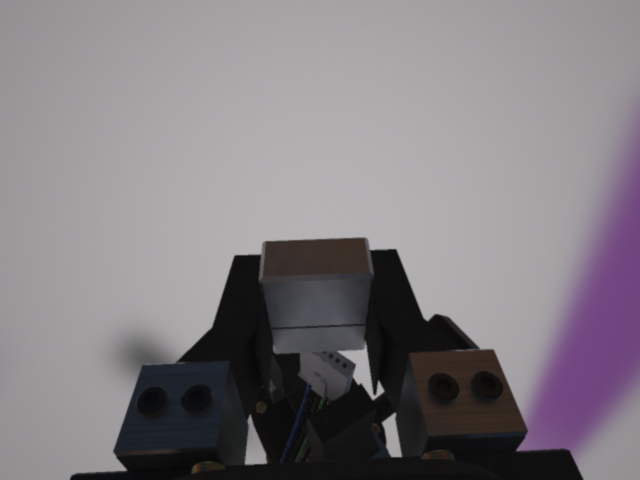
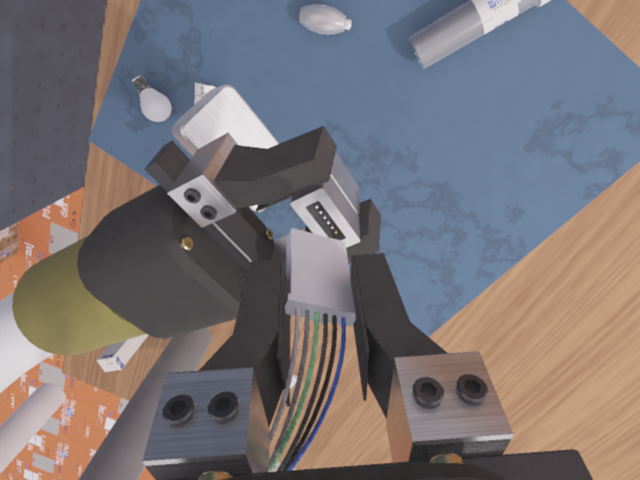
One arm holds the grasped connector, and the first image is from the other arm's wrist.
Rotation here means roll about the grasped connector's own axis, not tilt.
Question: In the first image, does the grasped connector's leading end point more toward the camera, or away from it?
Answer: toward

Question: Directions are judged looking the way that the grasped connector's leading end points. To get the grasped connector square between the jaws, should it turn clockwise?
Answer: no
